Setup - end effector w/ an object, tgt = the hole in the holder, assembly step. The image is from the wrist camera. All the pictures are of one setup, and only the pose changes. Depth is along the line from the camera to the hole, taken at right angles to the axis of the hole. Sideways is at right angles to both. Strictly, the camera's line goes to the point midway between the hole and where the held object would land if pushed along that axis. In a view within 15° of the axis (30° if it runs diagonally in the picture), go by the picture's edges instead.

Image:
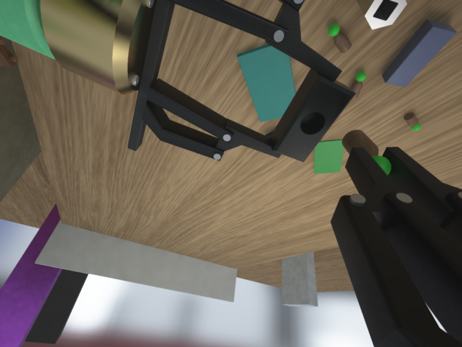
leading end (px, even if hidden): (352, 139)
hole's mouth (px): (312, 123)
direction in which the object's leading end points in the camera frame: [0.01, -0.63, 0.78]

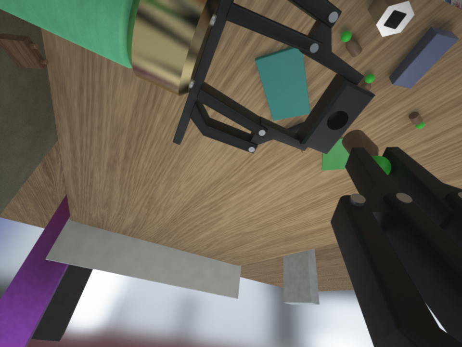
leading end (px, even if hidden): (352, 139)
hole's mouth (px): (337, 120)
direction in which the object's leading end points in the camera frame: [0.01, -0.63, 0.78]

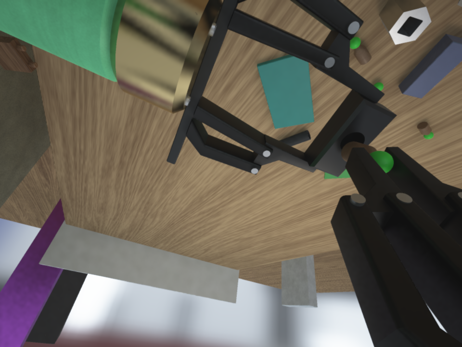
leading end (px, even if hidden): (351, 152)
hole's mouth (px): (352, 142)
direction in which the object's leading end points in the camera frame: [0.05, -0.28, 0.96]

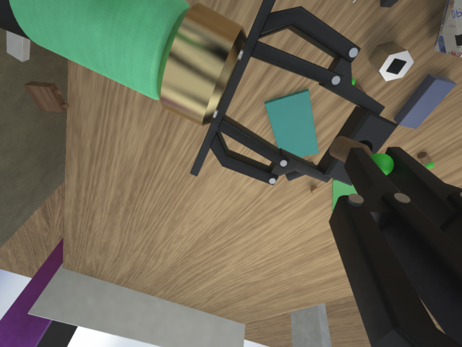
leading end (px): (337, 146)
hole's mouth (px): (361, 150)
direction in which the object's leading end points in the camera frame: [-0.33, -0.43, 0.84]

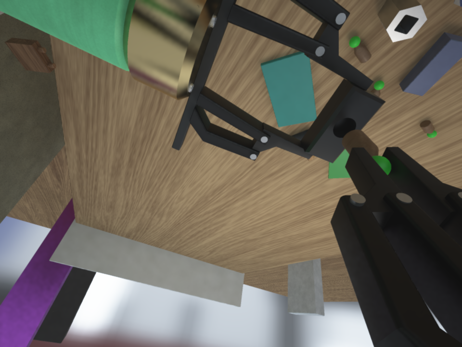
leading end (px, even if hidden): (352, 139)
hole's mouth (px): (344, 128)
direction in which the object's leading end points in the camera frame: [0.01, -0.63, 0.78]

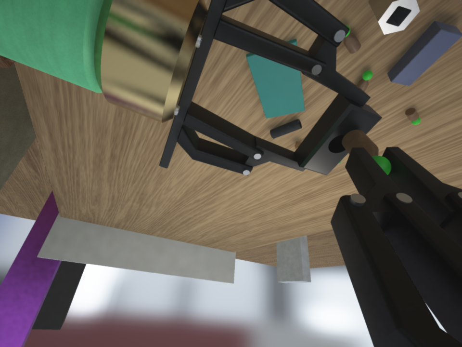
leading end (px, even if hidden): (352, 139)
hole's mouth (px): (339, 144)
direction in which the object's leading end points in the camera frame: [0.01, -0.63, 0.78]

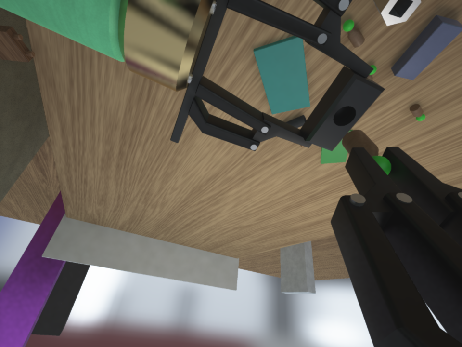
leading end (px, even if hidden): (352, 139)
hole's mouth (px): (344, 116)
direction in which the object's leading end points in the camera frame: [0.01, -0.63, 0.78]

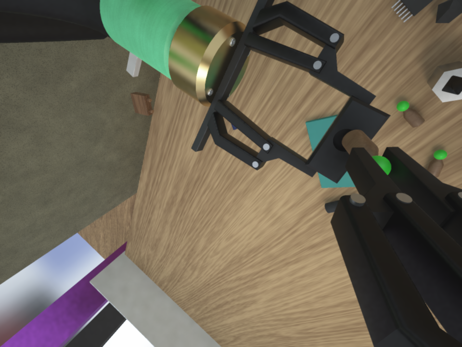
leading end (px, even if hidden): (352, 139)
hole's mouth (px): (345, 140)
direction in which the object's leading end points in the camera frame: [0.01, -0.63, 0.78]
